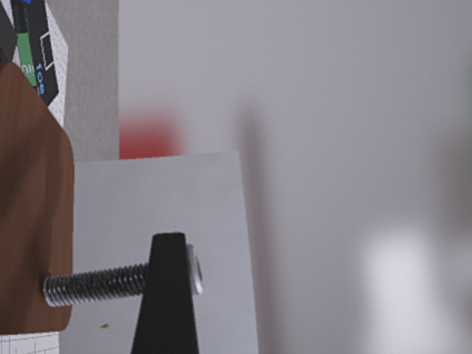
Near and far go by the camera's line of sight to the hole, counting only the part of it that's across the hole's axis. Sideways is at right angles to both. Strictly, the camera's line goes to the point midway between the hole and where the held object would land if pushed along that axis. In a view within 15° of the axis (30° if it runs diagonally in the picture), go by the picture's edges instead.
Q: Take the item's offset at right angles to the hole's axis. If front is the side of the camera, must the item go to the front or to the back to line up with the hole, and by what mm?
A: To the back, 11.1 mm.
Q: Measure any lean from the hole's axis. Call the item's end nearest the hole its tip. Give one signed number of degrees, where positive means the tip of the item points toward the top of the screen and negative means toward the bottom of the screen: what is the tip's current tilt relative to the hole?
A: -8
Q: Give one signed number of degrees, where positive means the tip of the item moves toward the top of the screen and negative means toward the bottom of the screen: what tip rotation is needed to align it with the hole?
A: 8
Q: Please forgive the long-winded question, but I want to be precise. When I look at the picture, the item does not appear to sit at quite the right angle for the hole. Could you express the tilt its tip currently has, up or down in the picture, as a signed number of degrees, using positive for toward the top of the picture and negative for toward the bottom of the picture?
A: -8°
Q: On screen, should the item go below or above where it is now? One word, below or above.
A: above
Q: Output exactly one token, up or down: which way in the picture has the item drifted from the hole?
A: down
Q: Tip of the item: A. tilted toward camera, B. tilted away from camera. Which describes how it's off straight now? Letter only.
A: B
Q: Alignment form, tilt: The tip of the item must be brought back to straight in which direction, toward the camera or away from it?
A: The tip must be brought back 6° toward the camera.
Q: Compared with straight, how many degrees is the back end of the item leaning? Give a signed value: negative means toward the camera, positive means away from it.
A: -6°
